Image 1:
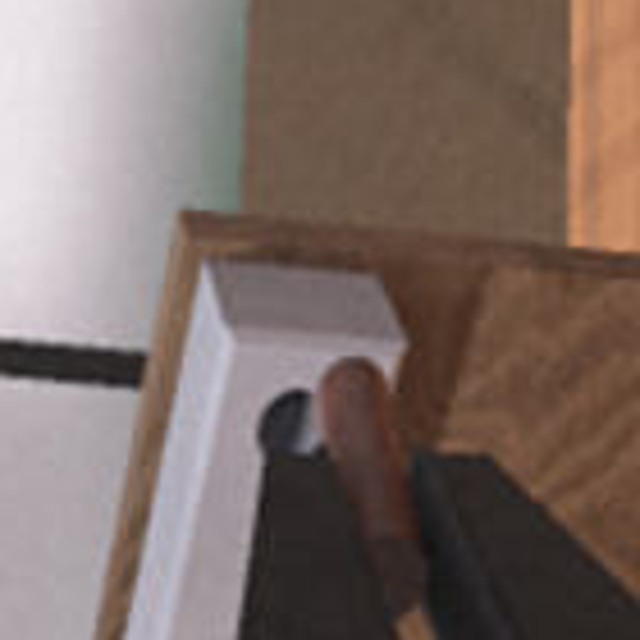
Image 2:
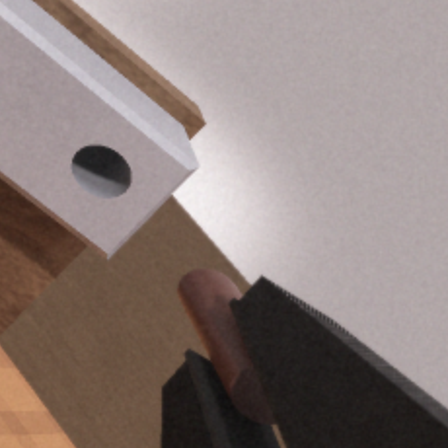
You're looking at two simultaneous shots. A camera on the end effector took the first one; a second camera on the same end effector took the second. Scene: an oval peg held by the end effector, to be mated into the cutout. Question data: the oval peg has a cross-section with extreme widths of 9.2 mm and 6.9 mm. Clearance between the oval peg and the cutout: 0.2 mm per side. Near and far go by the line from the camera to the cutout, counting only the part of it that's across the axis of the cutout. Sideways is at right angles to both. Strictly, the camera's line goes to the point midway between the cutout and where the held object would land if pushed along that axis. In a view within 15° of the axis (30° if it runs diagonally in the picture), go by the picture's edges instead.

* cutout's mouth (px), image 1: [291, 427]
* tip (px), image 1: [350, 398]
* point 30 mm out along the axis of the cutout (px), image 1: [345, 590]
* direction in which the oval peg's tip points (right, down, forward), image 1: [0.11, -0.55, 0.83]
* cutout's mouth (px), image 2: [101, 171]
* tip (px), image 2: [208, 294]
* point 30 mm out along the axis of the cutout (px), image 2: [125, 267]
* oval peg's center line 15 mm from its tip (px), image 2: [236, 342]
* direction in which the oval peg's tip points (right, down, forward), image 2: [-0.03, -0.43, 0.90]
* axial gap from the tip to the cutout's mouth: 0.0208 m
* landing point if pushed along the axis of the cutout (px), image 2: [185, 227]
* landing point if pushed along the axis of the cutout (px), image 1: [311, 298]
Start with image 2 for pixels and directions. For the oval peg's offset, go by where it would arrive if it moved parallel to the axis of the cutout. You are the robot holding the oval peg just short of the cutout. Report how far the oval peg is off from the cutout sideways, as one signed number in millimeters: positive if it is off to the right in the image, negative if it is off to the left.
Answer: +9.1 mm
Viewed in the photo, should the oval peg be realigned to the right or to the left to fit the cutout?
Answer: Left
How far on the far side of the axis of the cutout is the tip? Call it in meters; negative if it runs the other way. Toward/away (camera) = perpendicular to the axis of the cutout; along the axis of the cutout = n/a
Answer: 0.0126
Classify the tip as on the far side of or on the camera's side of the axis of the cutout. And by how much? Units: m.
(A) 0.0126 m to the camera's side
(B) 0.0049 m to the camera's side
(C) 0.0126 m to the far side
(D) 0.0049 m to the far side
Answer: C
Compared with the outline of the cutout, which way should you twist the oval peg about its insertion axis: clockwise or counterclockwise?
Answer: Twist it clockwise.
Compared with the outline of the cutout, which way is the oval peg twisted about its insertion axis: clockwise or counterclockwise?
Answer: It's twisted counterclockwise.
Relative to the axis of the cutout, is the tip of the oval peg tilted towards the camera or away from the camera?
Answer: away
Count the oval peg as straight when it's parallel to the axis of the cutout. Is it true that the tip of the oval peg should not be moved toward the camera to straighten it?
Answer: No
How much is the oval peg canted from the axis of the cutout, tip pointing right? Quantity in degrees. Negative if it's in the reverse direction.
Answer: -4
